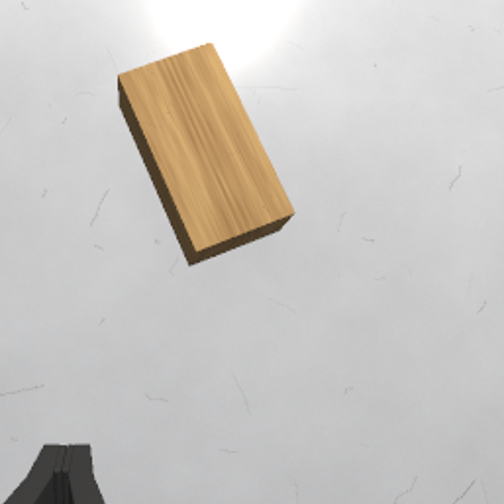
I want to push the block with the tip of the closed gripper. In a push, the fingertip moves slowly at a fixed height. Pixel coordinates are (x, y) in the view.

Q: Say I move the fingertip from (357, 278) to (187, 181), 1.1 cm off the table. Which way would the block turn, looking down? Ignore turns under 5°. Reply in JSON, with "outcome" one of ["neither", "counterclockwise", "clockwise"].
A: {"outcome": "clockwise"}

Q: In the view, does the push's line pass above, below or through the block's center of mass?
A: Below it

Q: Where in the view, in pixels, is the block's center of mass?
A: (200, 154)

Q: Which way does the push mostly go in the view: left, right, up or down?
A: left
